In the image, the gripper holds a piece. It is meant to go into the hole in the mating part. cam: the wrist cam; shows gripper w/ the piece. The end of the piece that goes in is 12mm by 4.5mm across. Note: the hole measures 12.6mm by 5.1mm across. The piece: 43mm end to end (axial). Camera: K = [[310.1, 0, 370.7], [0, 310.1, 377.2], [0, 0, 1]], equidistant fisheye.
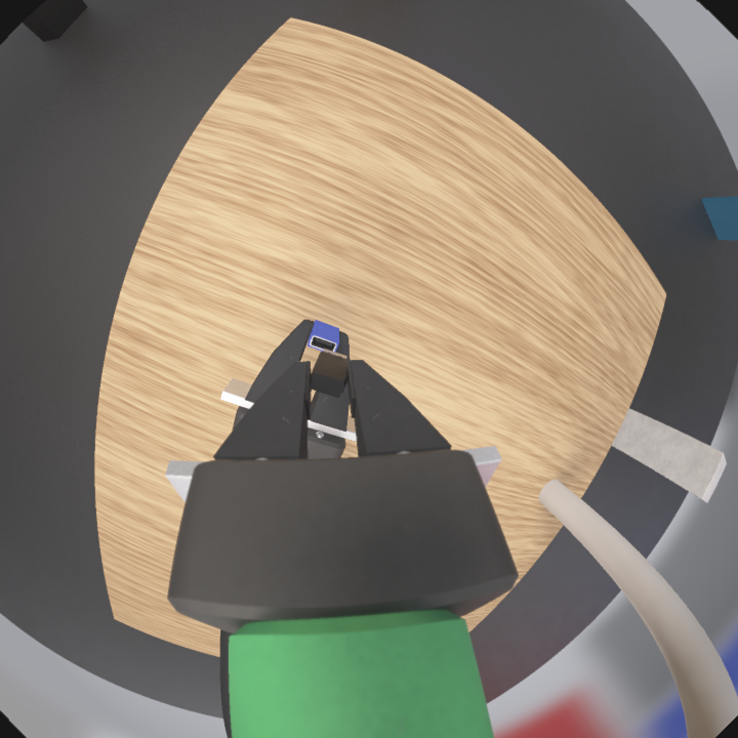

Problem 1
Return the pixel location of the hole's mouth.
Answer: (323,344)
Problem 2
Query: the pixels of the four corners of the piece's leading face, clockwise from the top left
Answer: (324,348), (347,355), (344,364), (321,356)
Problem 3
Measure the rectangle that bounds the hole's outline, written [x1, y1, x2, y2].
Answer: [310, 336, 335, 352]
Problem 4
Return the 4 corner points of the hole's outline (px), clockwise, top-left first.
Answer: (313,336), (335,344), (332,352), (310,344)
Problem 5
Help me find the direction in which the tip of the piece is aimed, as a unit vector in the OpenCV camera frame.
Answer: [-0.05, -0.32, 0.95]
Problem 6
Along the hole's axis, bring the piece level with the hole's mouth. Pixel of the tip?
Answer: (334,346)
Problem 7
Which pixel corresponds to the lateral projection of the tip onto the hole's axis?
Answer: (322,353)
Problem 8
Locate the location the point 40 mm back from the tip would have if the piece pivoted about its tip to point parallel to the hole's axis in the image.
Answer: (333,400)
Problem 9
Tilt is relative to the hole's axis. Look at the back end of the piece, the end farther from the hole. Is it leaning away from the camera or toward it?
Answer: Toward it
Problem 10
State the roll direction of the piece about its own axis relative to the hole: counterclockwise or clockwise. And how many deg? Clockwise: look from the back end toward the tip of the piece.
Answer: counterclockwise, 3.3°
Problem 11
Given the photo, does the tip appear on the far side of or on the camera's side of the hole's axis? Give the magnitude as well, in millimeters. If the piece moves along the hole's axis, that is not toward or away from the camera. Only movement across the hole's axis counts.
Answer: far side, 1 mm
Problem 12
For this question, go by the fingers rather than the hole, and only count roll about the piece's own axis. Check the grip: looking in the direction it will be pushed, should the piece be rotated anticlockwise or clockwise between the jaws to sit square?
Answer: It should be rotated anticlockwise between the jaws.
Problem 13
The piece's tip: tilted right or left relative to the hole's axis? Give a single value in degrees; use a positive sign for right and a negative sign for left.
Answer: 3.6
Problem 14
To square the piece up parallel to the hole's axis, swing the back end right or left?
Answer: right
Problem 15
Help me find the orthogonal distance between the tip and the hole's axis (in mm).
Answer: 6 mm
